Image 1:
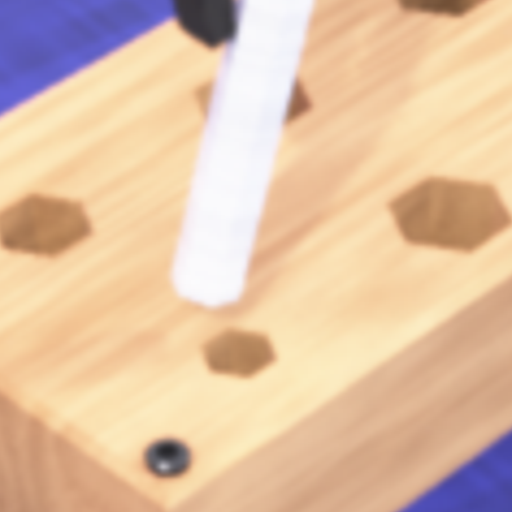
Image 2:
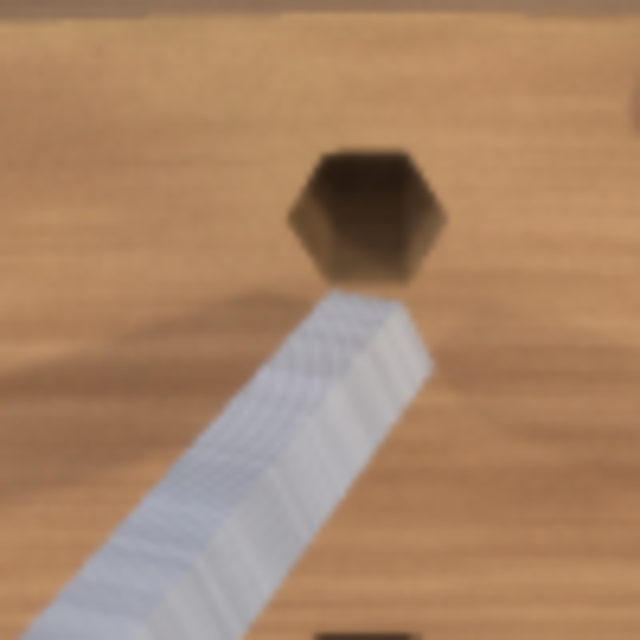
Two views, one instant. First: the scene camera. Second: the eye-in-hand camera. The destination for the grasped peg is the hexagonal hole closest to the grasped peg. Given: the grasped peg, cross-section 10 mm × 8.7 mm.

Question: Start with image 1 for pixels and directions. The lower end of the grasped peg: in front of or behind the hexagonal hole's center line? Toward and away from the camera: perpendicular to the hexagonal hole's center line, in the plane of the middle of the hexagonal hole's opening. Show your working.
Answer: Image 1: tip at (204, 289), hexagonal hole at (238, 353)
Image 2: tip at (365, 352), hexagonal hole at (367, 219)
Let g be the gap along the axis, d the offset away from image 1's camera, and s the offset to the right in image 1
s ≈ -4.8 mm
In image 1 it looks 9.0 mm out along the axis: 0.76 g + 0.66 d + 0.01 s = 9.0
In image 2 it looks -0.1 mm across the axis (right is positive): -0.68 d - 0.73 s = -0.1
Solving: g = 7.3 mm, d = 5.3 mm
Answer: behind
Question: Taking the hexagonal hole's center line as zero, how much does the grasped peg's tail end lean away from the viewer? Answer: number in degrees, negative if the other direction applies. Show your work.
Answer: If it were straight, the grasped peg would be seen about 51° from end-on
It's seen about 63° from end-on
Its tail end leans 63 - 51 = 12° away from the viewer, so its tip points toward the viewer
Answer: +12
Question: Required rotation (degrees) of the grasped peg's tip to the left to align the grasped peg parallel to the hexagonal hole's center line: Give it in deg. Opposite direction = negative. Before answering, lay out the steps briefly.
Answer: Tip at (204, 289)
30 mm back along its center line: (250, 96)
If it were straight, that would be at (200, 114)
The difference has a component of 51.1 px to the right
At about 7.49 px/mm, that's 51.1 / 7.49 = 6.8 mm
Its tail end leans asin(6.8 / 30) = 13° that way, so its tip points to the left
Answer: -13
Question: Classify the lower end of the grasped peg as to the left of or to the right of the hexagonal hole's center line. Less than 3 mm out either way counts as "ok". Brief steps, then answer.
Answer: Tip at (204, 289), hexagonal hole at (238, 353)
Gap along the axis ≈ 7.5 mm
Pushed straight in, it lands at (205, 330)
Its miss has a component of 33.3 px to the left
Scale that way ≈ 6.98 px/mm
Offset = 33.3 / 6.98 = 4.8 mm
Answer: left
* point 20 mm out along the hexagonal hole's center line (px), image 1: (237, 242)
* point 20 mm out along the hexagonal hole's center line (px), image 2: (366, 332)
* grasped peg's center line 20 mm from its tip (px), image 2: (265, 478)
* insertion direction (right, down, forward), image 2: [0.14, -0.57, 0.81]
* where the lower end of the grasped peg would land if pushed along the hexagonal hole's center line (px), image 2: (366, 310)
